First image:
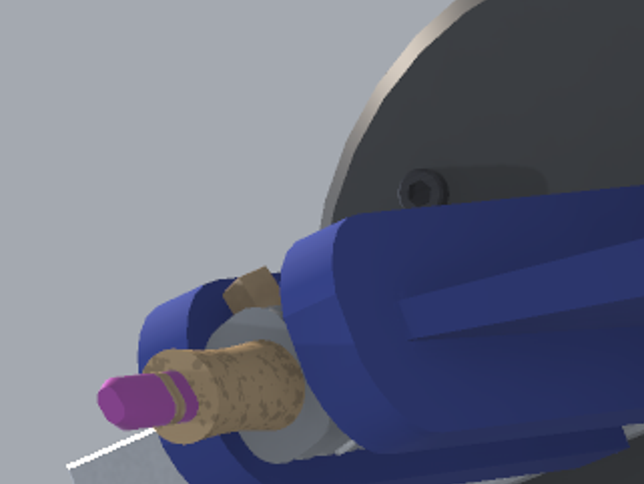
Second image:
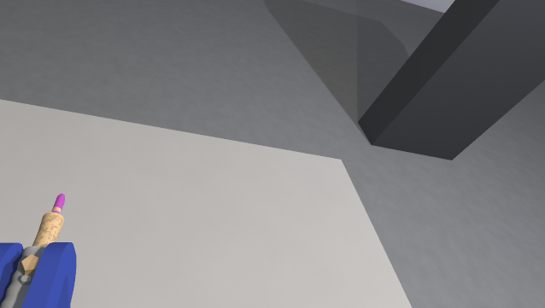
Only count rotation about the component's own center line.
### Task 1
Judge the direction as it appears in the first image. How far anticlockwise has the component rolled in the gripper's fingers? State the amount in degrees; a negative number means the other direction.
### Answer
+13

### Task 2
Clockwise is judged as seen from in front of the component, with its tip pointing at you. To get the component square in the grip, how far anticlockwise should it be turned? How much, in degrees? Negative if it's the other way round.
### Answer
-13

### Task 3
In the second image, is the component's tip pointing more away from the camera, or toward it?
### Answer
away

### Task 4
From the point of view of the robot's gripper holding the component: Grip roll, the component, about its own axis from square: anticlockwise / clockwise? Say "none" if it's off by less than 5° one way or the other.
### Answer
clockwise

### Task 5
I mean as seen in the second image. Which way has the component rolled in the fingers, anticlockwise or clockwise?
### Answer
clockwise
